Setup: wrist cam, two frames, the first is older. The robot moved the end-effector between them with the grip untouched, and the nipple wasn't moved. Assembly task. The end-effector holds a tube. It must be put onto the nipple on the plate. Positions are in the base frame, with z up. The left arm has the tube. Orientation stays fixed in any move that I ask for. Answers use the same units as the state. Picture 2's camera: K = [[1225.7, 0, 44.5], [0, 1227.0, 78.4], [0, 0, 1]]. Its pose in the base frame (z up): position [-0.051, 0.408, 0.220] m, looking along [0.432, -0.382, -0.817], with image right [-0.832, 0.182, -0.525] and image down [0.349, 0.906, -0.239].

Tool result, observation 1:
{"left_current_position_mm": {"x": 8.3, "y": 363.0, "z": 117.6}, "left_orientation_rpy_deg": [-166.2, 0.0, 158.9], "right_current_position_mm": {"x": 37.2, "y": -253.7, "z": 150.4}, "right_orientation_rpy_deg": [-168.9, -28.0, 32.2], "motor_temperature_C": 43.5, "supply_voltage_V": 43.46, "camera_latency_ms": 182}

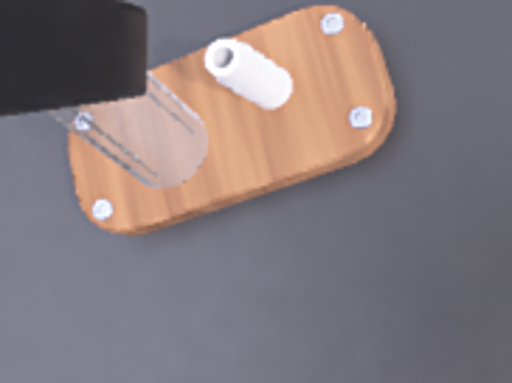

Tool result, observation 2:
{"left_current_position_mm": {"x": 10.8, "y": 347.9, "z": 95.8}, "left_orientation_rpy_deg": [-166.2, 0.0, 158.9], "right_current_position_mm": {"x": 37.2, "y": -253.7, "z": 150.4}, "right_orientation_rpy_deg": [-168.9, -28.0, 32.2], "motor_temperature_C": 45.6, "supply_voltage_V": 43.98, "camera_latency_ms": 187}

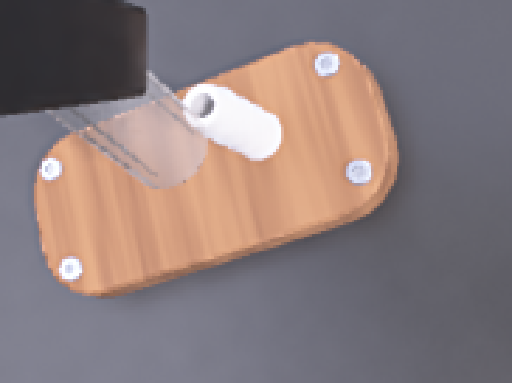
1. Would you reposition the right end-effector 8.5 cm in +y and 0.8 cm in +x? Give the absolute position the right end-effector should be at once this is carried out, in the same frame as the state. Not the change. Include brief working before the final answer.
Now at {"x": 37.2, "y": -253.7, "z": 150.4}
Move by {"x": 8.0, "y": 85.0, "z": 0.0}
x: 37.2 + 8.0 = 45.2
y: -253.7 + 85.0 = -168.7
z: 150.4 + 0.0 = 150.4
So: {"x": 45.2, "y": -168.7, "z": 150.4}
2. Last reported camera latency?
187 ms
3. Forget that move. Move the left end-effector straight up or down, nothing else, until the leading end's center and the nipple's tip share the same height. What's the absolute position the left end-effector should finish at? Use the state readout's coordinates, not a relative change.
{"x": 10.8, "y": 347.9, "z": 86.8}
